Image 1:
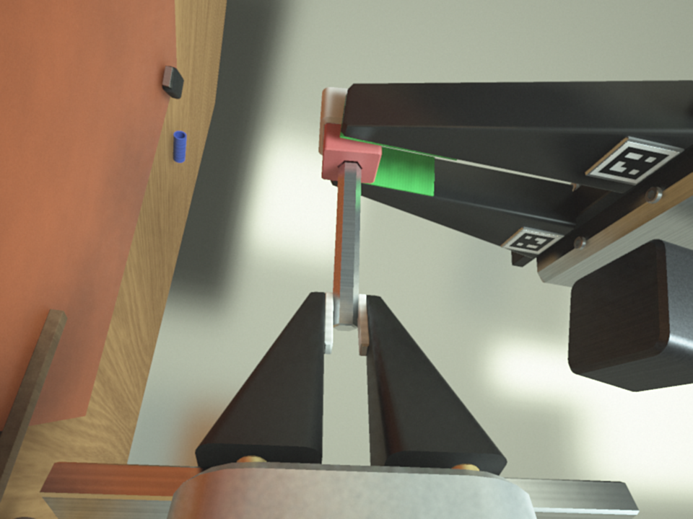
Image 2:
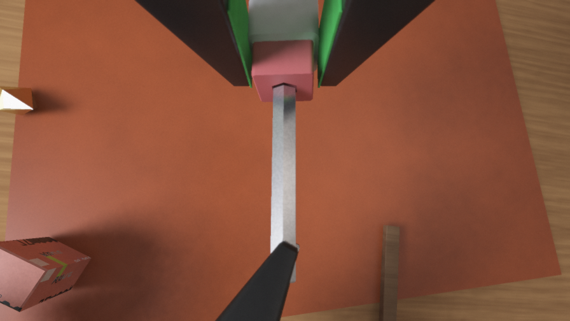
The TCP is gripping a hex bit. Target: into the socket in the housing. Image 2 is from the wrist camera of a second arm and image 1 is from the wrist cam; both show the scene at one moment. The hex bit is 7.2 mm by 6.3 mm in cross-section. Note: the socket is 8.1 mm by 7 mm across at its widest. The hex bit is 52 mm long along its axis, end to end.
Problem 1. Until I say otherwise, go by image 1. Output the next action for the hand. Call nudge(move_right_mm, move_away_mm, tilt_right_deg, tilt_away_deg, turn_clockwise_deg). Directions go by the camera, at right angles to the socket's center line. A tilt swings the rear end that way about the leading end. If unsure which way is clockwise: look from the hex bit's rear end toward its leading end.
nudge(0.0, 0.0, 0, 0, 0)
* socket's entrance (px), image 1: (349, 167)
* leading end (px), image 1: (349, 167)
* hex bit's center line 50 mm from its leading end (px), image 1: (344, 321)
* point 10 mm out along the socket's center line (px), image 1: (349, 194)
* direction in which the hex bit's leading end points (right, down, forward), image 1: [0.03, -0.92, 0.40]
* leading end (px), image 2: (284, 89)
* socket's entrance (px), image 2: (284, 89)
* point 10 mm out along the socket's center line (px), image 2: (284, 121)
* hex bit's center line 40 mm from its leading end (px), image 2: (283, 232)
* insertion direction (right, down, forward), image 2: [0.01, -0.97, 0.23]
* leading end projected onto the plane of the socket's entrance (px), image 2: (284, 89)
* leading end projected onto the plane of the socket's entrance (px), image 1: (349, 167)
